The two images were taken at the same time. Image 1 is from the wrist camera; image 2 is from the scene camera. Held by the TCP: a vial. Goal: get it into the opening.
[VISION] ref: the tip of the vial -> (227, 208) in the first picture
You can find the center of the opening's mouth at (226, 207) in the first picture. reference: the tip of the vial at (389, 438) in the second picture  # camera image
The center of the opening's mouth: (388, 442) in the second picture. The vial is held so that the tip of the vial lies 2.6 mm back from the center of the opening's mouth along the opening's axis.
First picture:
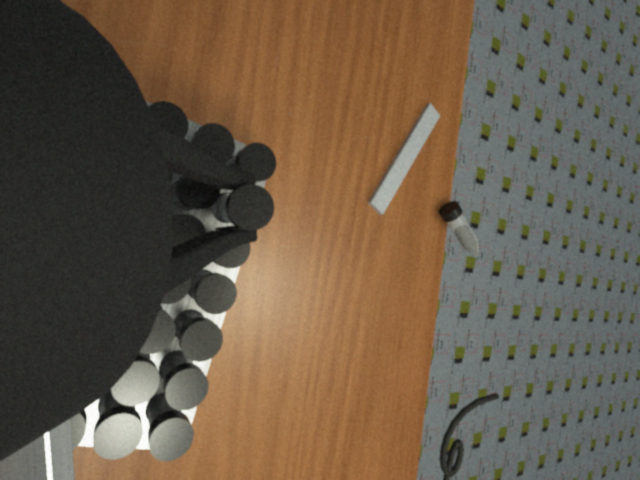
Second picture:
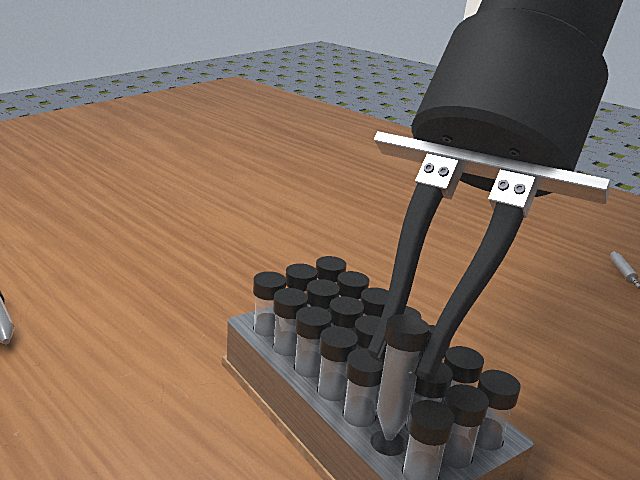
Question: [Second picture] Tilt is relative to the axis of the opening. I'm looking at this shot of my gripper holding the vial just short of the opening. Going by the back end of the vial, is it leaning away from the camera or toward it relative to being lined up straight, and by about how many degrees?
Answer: Away from the camera, 6°
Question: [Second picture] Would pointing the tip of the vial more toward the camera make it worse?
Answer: Yes
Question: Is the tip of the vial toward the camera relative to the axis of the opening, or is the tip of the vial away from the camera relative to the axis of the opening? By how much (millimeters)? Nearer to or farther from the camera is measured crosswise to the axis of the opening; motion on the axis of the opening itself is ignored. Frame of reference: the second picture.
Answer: away, 0.4 mm
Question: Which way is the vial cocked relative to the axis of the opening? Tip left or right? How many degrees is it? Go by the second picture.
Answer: 0°
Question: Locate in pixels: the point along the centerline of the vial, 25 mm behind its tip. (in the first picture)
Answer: (235, 207)
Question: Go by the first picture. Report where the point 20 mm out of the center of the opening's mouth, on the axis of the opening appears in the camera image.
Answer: (236, 206)
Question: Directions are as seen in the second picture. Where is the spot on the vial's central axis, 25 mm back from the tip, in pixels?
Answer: (396, 394)
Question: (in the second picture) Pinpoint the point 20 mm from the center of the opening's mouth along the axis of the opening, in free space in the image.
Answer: (393, 410)
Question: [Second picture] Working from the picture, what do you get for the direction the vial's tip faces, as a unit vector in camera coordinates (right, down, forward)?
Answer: [-0.10, 0.94, 0.33]
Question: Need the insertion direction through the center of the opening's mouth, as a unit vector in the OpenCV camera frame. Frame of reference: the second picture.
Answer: [-0.08, 0.90, 0.43]
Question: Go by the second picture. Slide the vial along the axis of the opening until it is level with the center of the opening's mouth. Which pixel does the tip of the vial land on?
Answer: (388, 442)
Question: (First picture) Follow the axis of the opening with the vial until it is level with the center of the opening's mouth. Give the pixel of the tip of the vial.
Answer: (225, 208)
